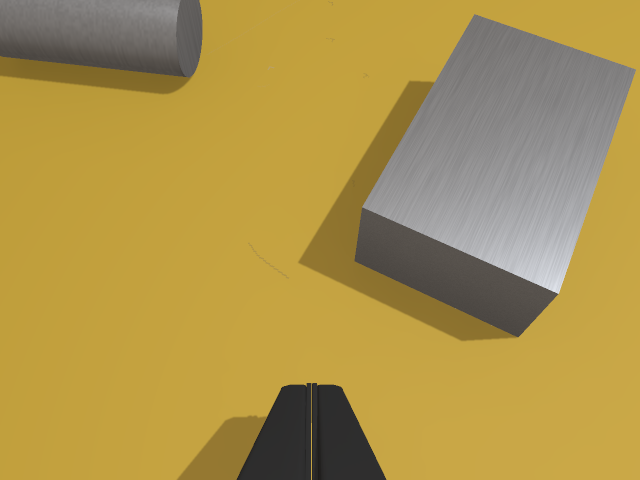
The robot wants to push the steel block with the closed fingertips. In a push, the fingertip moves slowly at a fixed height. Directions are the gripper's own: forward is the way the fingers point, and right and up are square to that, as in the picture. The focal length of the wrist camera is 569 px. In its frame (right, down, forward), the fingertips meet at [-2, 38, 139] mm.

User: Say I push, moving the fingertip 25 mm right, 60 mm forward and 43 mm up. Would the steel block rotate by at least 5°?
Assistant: Yes

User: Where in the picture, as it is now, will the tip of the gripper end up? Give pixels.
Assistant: [392, 155]

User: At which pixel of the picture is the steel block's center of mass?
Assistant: [495, 165]

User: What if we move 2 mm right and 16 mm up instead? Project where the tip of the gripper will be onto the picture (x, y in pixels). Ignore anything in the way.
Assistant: [321, 340]
